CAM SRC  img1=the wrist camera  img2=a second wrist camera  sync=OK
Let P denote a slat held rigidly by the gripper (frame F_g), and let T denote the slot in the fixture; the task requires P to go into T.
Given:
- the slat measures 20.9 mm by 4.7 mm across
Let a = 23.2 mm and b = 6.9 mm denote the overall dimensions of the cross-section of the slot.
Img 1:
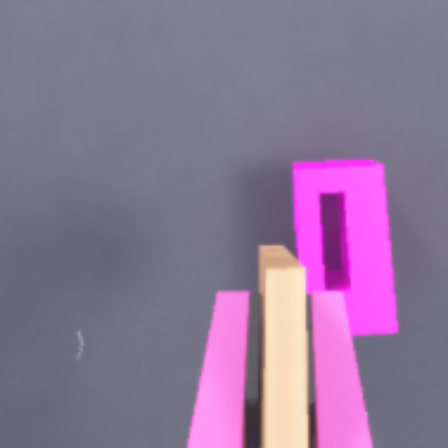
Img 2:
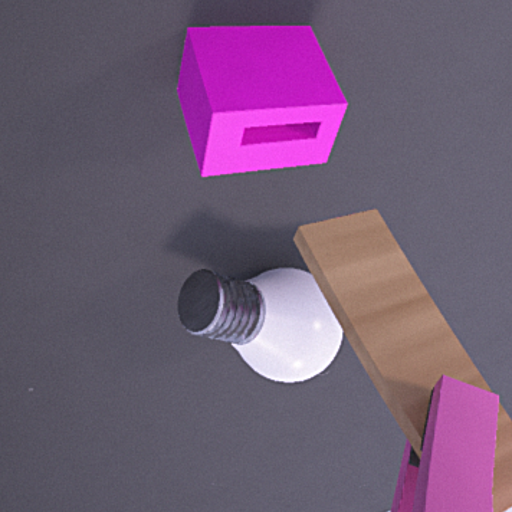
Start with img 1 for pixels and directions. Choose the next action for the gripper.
Tilt the slat's back end 2° left and 6° down in the image, pivoting on its tip. Roll it 3° counterclockwise, as seen from its back end. Move the slat 16 mm right and 6 mm up in the image. Then slide it straight in.
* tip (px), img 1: x=270, y=303
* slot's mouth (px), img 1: x=334, y=240
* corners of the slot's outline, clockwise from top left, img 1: x=318, y=193, x=344, y=192, x=351, y=290, x=324, y=291
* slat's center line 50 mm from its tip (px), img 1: x=279, y=343
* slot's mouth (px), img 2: x=281, y=133
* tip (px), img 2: x=335, y=222
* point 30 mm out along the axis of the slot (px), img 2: x=317, y=218
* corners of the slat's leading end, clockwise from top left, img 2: x=298, y=225, x=376, y=208, x=369, y=220, x=292, y=238
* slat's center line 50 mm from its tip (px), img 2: x=450, y=414
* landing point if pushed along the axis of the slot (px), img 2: x=278, y=90
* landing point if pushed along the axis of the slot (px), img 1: x=273, y=264

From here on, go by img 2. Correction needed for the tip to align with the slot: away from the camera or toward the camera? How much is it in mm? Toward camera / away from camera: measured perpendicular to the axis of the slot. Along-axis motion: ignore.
away, 17 mm
